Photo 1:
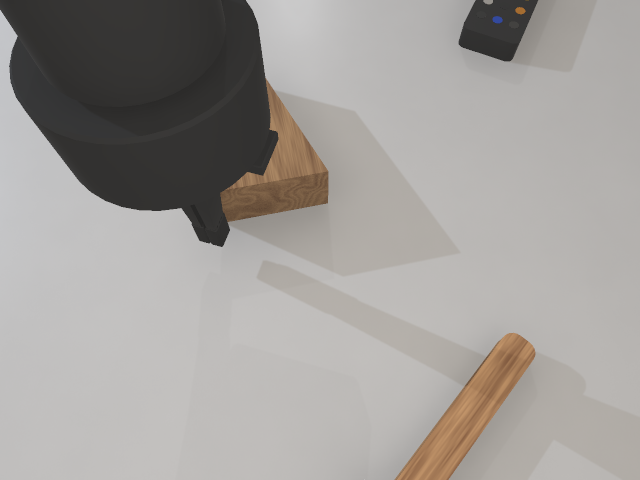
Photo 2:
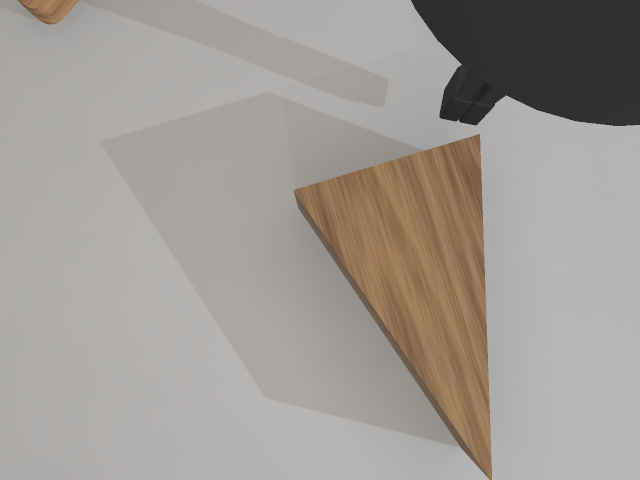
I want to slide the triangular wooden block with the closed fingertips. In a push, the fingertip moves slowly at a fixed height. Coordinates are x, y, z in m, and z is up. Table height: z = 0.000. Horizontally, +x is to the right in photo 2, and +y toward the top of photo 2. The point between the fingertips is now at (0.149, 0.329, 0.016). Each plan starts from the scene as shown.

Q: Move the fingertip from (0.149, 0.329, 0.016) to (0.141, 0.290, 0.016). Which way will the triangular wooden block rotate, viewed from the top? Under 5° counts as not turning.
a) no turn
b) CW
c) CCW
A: b

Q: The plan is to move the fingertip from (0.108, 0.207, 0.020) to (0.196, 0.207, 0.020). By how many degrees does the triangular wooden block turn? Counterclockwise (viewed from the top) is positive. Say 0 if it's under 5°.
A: 22

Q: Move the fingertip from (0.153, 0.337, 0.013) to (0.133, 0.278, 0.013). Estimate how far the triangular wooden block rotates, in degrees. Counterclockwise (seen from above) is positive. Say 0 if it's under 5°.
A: -8

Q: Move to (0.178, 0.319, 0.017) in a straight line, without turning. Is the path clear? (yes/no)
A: yes

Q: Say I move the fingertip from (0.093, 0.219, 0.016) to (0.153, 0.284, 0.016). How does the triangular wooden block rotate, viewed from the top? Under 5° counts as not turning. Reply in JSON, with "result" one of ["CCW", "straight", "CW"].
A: {"result": "CCW"}

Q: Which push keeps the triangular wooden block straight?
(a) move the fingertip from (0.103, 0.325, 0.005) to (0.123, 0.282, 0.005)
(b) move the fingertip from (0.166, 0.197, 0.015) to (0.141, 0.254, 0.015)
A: (a)

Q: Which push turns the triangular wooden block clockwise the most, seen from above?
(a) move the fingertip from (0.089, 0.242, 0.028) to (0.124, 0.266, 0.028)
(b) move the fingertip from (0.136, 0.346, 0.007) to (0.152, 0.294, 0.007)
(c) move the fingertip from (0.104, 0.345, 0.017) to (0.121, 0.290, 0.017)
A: (b)

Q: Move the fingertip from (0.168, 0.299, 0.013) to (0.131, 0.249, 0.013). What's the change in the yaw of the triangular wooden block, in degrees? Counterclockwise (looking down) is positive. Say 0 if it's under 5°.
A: -18

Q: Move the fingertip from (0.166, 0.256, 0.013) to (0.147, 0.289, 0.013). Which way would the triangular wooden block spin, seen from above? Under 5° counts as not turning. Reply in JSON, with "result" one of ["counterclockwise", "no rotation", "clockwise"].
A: {"result": "counterclockwise"}
